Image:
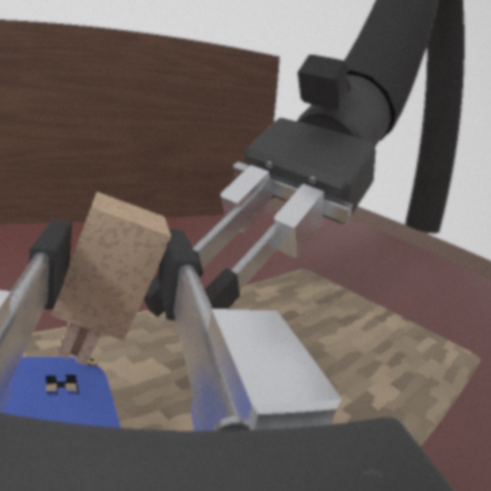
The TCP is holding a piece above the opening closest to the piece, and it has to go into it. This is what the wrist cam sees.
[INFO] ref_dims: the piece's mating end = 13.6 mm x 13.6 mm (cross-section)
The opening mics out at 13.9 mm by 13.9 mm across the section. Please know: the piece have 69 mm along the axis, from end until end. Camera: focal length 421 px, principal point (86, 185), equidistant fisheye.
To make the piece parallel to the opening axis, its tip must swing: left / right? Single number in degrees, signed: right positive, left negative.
16
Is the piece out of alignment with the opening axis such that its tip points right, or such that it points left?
left
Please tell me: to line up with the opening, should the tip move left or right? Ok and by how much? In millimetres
4 mm left
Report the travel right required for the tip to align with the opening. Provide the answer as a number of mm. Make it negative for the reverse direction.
-4
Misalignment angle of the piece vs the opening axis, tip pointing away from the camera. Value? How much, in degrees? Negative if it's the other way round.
-2
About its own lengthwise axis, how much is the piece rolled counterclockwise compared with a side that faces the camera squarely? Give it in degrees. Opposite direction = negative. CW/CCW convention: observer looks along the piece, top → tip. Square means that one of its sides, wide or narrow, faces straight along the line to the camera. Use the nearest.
6
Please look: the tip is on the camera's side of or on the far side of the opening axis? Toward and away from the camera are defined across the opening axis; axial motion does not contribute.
far side
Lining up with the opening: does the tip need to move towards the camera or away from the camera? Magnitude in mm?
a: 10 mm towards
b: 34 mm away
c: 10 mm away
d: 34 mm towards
a
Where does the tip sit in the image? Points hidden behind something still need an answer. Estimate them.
(73, 352)
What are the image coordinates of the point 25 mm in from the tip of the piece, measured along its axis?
(92, 307)
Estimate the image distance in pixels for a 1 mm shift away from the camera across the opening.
1.5
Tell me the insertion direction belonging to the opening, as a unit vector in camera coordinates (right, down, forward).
[-0.06, 0.97, 0.24]
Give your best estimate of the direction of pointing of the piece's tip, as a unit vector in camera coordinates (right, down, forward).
[-0.34, 0.92, 0.20]
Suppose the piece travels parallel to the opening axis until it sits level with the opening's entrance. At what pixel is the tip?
(72, 370)
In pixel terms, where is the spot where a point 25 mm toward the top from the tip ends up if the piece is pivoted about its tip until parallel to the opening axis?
(76, 304)
